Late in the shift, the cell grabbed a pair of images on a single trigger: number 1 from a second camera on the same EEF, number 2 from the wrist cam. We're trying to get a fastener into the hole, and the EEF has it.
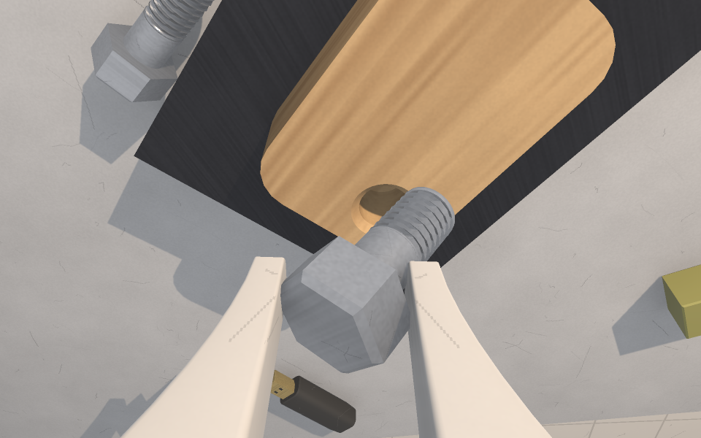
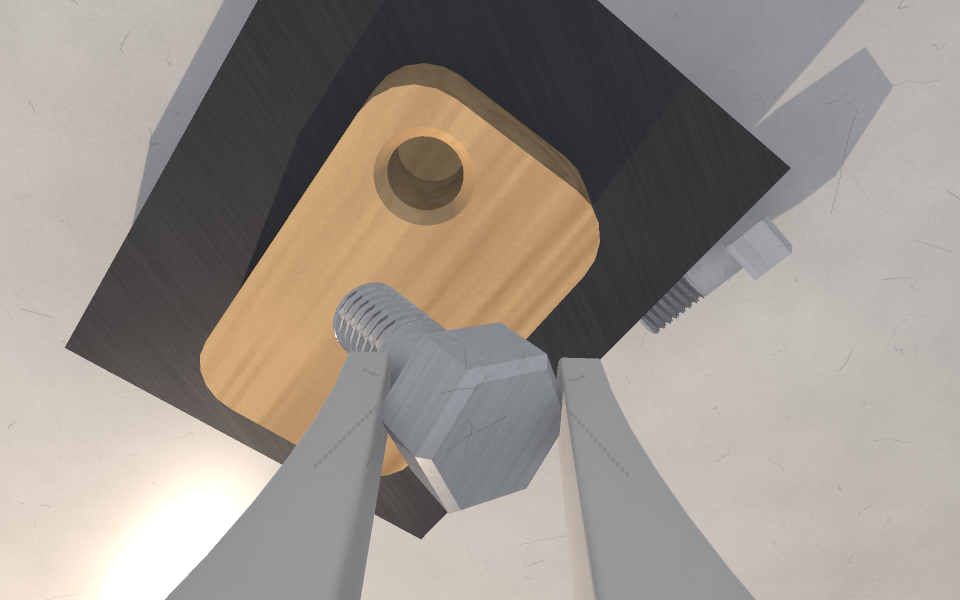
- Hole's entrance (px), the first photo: (384, 211)
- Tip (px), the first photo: (429, 210)
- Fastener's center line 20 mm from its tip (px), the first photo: (376, 270)
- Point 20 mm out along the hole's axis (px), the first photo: (388, 267)
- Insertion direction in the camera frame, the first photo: [0.01, -0.62, 0.78]
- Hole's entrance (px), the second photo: (424, 177)
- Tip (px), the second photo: (368, 317)
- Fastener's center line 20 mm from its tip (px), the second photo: (434, 377)
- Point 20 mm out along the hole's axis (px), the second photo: (412, 222)
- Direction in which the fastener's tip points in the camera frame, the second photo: [-0.55, -0.37, 0.75]
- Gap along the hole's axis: 19.7 mm
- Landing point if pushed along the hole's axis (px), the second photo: (385, 262)
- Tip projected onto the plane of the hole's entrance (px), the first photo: (420, 159)
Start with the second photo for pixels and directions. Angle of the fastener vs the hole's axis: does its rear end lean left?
No
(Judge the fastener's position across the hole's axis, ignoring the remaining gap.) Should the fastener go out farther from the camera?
No
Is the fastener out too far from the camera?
Yes
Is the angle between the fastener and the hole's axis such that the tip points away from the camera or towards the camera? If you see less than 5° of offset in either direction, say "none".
Away
